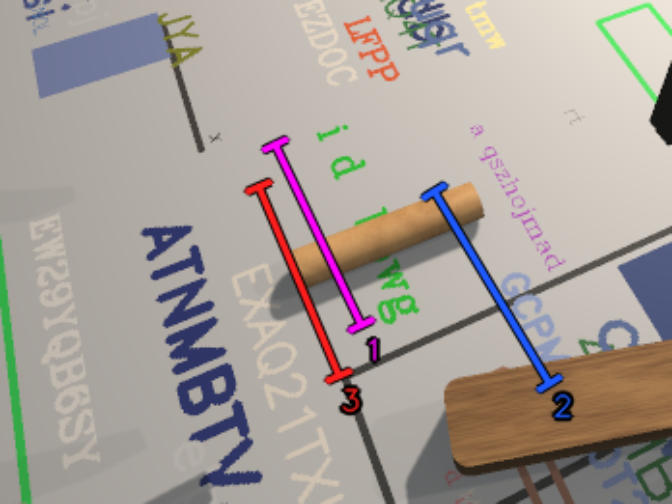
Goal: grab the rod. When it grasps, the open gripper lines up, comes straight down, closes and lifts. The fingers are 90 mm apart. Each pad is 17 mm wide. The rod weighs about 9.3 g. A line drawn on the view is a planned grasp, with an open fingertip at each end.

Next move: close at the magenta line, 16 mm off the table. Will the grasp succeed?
No
